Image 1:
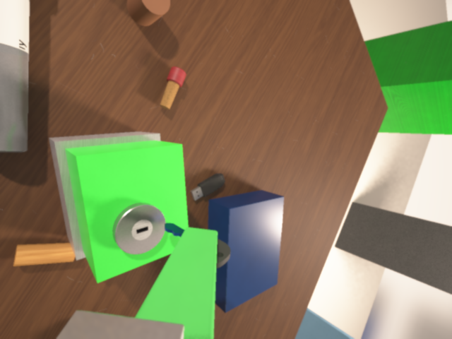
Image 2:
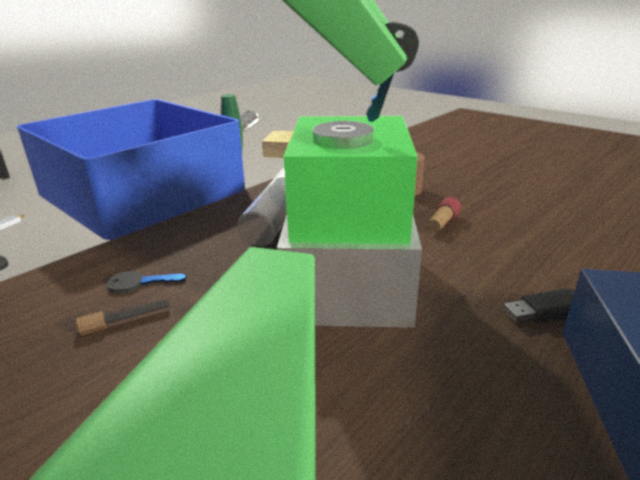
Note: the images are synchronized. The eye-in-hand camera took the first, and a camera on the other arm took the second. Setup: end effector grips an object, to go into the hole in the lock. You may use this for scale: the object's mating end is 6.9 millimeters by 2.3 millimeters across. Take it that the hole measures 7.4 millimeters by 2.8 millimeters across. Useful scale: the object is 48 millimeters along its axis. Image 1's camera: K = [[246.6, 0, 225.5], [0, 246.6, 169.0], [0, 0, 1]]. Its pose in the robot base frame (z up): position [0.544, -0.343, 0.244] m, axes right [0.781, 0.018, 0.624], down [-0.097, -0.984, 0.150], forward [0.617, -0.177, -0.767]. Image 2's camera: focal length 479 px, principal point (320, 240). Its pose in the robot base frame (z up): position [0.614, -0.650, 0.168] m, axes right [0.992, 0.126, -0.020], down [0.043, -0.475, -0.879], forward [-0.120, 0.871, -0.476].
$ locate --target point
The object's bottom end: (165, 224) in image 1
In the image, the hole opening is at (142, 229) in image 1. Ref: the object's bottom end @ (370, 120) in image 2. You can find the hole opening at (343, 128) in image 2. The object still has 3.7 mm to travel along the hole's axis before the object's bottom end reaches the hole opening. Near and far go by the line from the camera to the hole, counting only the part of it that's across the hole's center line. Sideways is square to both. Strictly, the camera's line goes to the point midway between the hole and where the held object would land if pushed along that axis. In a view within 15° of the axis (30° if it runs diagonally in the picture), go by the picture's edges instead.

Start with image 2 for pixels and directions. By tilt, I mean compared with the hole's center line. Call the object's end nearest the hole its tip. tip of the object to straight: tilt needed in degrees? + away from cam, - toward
-11°

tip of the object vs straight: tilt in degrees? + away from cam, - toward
+11°

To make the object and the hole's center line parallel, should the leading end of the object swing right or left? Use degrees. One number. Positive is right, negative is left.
+15

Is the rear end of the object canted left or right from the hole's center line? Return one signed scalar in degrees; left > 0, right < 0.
-15

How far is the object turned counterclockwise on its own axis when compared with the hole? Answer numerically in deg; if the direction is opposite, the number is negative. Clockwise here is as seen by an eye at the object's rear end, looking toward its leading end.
+1
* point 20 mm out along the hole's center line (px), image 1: (155, 242)
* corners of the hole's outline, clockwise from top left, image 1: (136, 229), (148, 226), (148, 230), (136, 233)
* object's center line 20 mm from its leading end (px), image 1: (188, 238)
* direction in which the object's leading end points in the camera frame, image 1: [-0.80, -0.29, 0.52]
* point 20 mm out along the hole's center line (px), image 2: (343, 87)
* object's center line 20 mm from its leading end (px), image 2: (382, 83)
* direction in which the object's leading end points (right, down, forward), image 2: [-0.23, 0.74, 0.64]
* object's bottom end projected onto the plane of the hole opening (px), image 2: (370, 128)
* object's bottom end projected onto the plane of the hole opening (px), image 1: (163, 223)

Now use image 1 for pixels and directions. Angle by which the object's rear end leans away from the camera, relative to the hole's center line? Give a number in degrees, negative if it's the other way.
+18

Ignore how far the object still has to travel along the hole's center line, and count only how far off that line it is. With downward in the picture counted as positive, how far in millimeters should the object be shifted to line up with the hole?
+11 mm

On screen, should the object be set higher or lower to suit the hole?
lower
